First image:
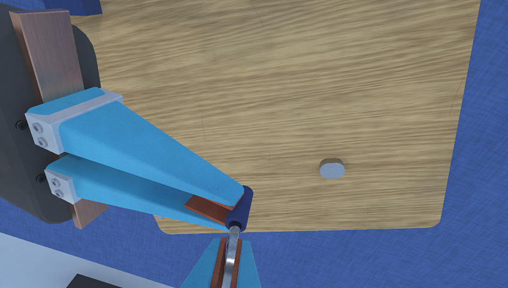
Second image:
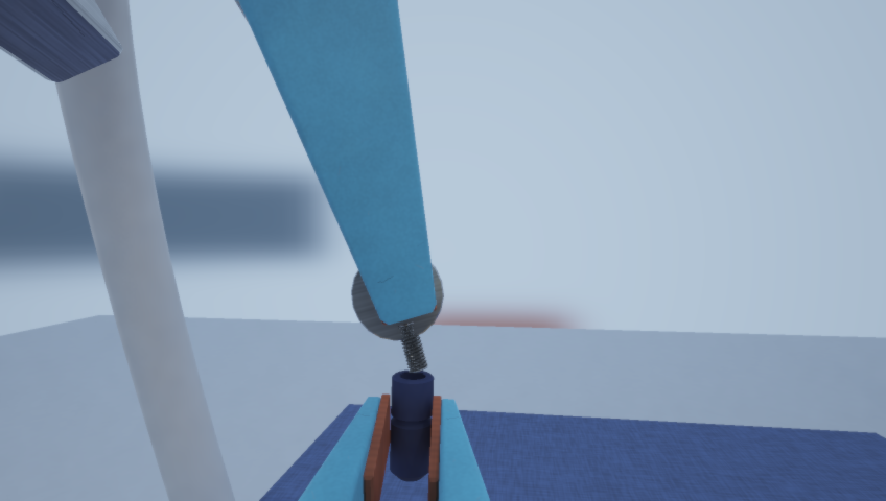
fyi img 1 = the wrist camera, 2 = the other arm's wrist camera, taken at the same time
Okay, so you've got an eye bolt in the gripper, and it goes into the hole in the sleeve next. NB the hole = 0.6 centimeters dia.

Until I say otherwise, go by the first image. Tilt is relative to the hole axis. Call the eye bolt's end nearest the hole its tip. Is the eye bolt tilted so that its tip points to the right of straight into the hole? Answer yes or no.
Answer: no
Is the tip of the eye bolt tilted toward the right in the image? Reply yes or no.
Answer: no
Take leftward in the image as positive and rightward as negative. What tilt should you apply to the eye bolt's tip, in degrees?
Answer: -3°
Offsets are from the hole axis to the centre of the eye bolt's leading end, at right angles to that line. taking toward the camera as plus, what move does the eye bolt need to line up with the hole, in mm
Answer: +1 mm
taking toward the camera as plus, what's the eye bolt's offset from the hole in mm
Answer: -1 mm
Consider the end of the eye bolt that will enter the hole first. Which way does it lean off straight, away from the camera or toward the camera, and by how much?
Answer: Away from the camera, 18°
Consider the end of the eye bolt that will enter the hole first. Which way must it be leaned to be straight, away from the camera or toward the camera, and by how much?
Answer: Toward the camera, 18°
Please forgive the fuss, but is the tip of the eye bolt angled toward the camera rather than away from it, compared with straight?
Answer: No
